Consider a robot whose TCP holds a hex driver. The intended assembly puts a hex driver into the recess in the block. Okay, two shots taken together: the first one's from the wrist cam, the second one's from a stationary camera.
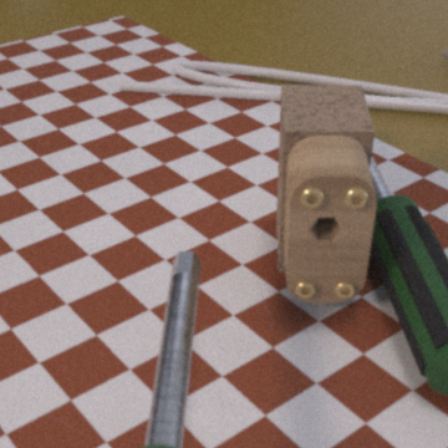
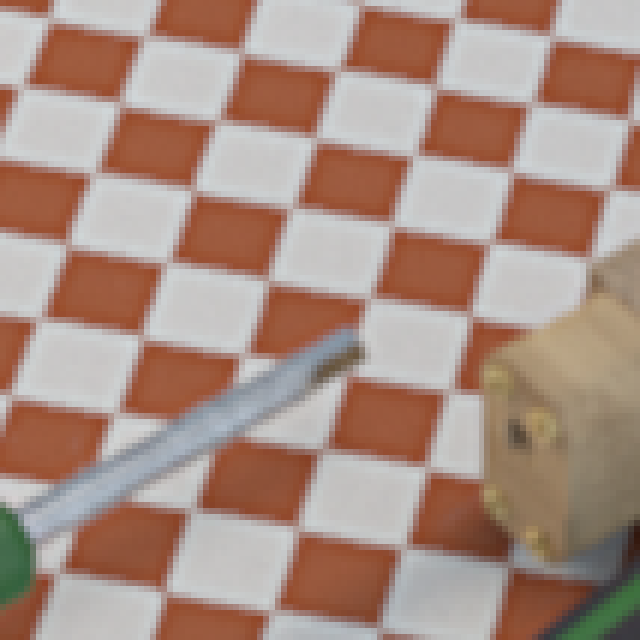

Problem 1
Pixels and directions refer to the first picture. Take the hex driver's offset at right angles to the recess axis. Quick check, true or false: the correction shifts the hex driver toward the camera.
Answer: True

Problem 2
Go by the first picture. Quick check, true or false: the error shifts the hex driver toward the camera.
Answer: False

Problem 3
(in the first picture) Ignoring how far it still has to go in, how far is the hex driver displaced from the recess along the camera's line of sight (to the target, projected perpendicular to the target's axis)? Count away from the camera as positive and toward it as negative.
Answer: +6.0 mm

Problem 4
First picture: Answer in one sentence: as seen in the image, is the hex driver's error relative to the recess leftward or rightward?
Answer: Its error is leftward.

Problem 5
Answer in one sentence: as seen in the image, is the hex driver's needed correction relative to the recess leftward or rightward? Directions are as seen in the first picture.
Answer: Its needed correction is rightward.

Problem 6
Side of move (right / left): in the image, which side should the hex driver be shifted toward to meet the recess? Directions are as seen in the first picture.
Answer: Right
